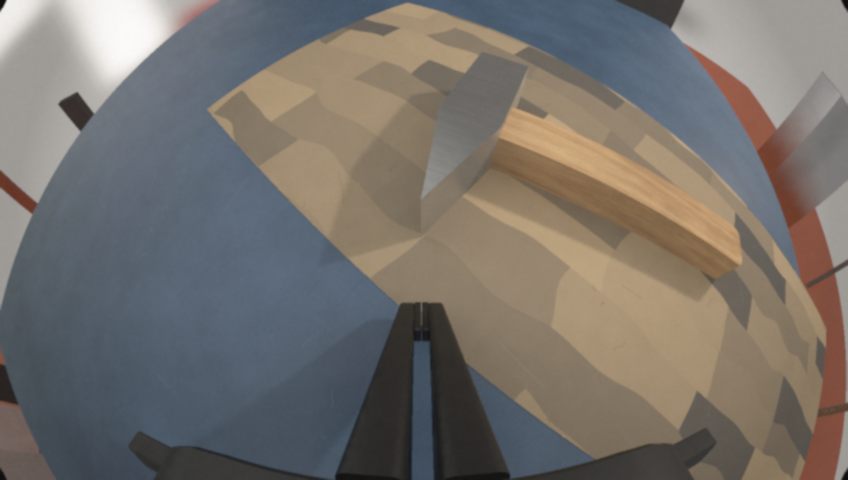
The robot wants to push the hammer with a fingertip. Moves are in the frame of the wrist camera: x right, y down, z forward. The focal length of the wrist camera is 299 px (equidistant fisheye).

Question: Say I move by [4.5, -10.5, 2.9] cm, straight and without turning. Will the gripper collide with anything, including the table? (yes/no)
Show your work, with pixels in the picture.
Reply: Path of the gripper's tip: [421, 307] to [511, 81]
Height above the table: 0.7 cm to 2.8 cm
After 4.8 cm, a finger hits the hammer at [449, 188].
Answer: yes
